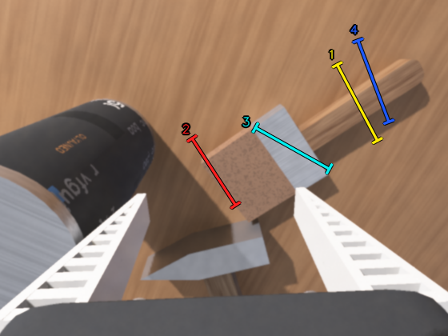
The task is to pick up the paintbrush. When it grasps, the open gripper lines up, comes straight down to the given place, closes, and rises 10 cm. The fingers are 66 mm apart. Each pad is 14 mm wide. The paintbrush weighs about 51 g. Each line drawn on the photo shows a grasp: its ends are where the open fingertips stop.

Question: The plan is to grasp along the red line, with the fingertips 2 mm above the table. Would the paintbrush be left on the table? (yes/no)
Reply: yes
